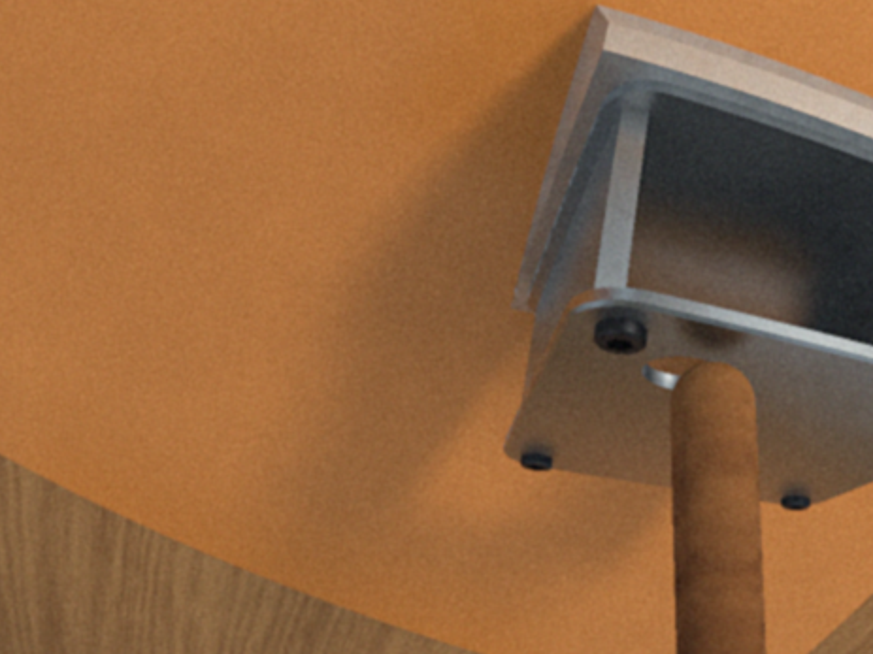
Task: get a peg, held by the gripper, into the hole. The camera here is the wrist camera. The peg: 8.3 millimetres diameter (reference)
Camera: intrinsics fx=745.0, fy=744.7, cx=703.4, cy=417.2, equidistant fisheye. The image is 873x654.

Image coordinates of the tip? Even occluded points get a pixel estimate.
(711, 364)

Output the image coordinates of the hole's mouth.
(684, 374)

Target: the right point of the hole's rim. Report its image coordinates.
(727, 377)

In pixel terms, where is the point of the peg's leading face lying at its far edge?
(710, 370)

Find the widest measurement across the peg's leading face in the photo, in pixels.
38 px

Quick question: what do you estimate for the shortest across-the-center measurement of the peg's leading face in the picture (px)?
12 px

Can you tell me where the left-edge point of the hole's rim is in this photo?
(641, 371)

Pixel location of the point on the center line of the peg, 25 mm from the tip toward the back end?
(720, 621)

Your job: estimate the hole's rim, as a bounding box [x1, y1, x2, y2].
[642, 356, 727, 390]

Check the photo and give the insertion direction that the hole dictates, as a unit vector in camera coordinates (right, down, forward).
[0.06, -0.94, 0.34]

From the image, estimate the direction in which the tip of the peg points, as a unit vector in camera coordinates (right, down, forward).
[-0.03, -0.97, 0.25]

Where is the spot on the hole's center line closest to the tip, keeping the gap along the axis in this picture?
(683, 385)

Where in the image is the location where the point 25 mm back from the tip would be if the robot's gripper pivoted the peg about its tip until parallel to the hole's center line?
(695, 620)

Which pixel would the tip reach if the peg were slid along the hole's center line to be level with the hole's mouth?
(712, 352)

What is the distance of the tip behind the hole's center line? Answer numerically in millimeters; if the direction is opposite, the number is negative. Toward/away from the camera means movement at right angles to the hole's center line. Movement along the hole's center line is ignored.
-6.0

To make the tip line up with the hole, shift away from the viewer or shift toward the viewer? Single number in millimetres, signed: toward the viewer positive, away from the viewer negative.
-6.0

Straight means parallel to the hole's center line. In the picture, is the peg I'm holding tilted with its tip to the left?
Yes

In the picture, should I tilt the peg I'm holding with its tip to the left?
No

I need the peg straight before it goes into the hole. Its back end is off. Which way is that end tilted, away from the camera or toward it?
Away from the camera.

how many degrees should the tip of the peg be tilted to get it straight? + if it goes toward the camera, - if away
-5°
